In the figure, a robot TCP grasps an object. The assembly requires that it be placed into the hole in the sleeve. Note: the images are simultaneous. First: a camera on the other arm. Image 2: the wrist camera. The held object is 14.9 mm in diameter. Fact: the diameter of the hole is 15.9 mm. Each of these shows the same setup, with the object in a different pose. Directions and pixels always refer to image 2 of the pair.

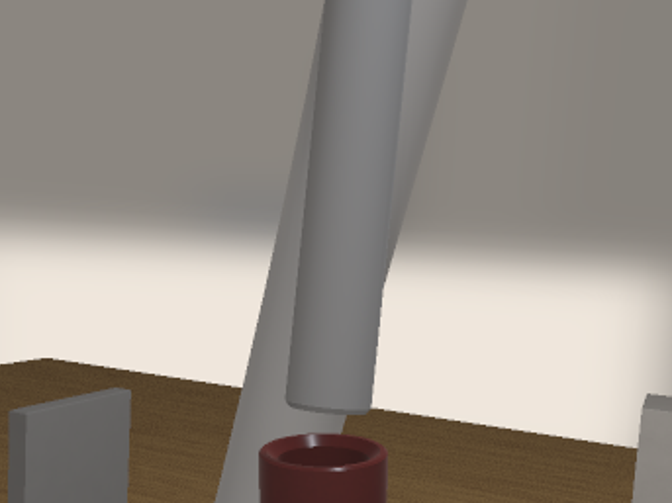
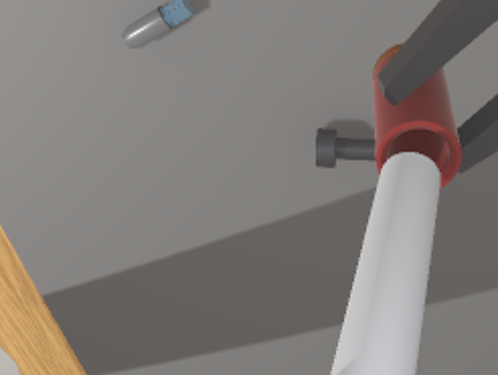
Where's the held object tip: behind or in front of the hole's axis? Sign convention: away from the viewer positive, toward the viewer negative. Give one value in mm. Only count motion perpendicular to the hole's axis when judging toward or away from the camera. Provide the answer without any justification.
0.6
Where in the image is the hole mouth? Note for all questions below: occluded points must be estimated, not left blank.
(418,159)
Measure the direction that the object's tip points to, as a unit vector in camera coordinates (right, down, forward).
[0.17, -0.55, 0.82]

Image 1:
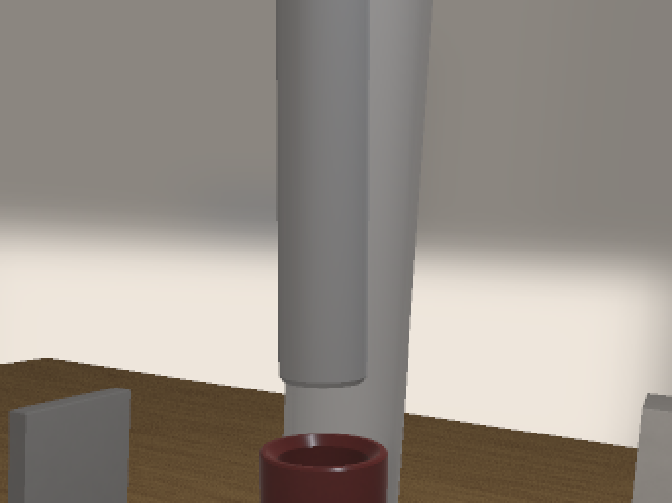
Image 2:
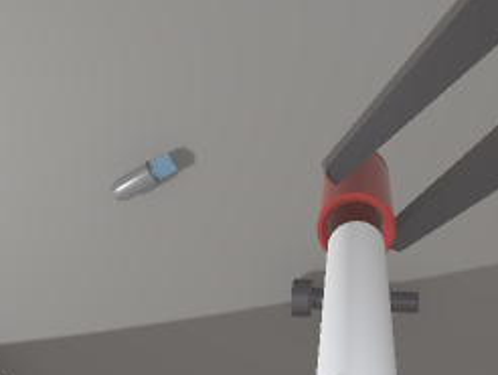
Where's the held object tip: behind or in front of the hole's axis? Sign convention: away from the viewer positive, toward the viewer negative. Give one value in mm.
0.0
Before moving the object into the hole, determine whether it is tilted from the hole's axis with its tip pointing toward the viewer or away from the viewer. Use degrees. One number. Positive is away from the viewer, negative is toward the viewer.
0
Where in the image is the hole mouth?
(356,230)
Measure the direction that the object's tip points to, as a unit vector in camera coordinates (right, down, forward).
[0.02, -0.33, 0.94]
